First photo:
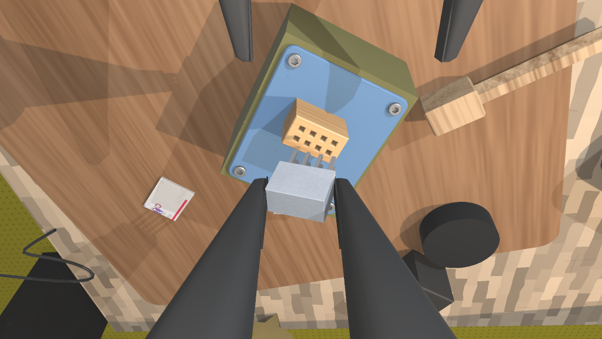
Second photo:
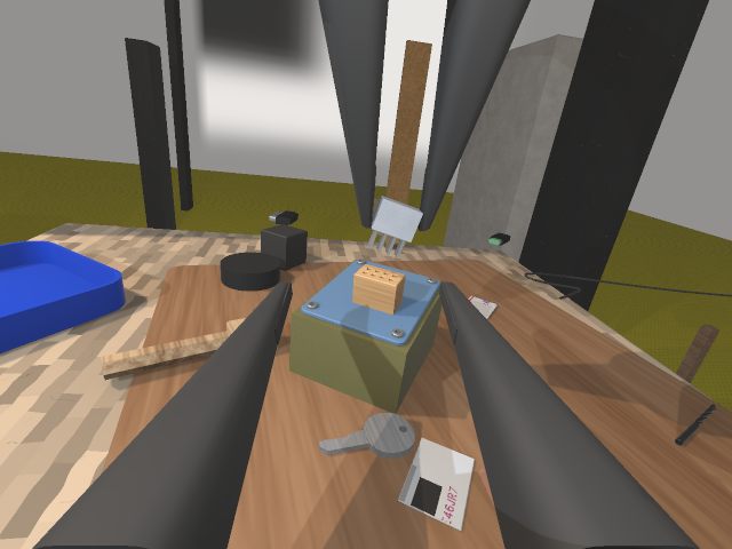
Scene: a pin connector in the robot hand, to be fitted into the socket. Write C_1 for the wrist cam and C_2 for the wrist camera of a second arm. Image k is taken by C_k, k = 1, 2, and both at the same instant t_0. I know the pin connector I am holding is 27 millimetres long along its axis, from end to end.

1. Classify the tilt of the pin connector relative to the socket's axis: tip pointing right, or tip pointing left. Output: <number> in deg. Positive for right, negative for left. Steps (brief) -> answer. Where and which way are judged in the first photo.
Tip at (314, 159)
20 mm back along its center line: (300, 193)
If it were straight, that would be at (316, 189)
The difference has a component of 16.7 px left
At about 2.8 px/mm, that's 16.7 / 2.8 = 6.0 mm
Its back end leans asin(6.0 / 20) = 17° that way, so its tip points right
Final answer: 17
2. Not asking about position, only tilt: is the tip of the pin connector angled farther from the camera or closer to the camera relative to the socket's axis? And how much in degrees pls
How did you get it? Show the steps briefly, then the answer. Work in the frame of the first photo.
Tip at (314, 159)
20 mm back along its center line: (300, 193)
If it were straight, that would be at (316, 189)
The difference has a component of 5.5 px farther from the camera
At about 2.27 px/mm, that's 5.5 / 2.27 = 2.4 mm
Its back end leans asin(2.4 / 20) = 7° that way, so its tip points closer to the camera
Final answer: closer, 7°
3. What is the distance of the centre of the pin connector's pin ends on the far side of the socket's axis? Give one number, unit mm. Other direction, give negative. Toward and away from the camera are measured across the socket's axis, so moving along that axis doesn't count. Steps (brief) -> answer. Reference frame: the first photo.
The first photo: tip at (314, 159), socket at (315, 141)
The second photo: tip at (382, 251), socket at (380, 274)
Let g be the gap along the axis, d the offset away from the first photo's camera, and s the offset to the right in the first photo
s ≈ -0.5 mm
In the first photo it looks 7.2 mm out along the axis: 0.49 g + 0.87 d = 7.2
In the second photo it looks 11.9 mm out along the axis: 0.88 g + 0.47 d - 0.08 s = 11.9
Solving: g = 13.0 mm, d = 1.0 mm
Final answer: 1.0
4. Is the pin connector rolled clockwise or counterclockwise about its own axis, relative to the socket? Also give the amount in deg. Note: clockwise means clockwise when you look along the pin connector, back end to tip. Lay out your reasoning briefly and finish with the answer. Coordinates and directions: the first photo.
Across its tip, its midline runs from (294, 156) to (335, 163)
Matched to the socket, that would run from (296, 149) to (333, 170)
So it's rolled about 26° counterclockwise
Final answer: counterclockwise, 26°
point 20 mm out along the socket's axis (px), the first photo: (316, 167)
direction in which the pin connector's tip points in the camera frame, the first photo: [0.29, -0.63, 0.72]
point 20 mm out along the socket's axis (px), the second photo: (383, 240)
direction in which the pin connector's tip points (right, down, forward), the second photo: [-0.35, 0.88, 0.31]
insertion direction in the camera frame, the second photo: [-0.06, 0.88, 0.48]
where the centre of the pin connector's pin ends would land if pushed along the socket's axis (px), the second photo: (380, 273)
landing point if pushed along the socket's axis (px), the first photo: (314, 143)
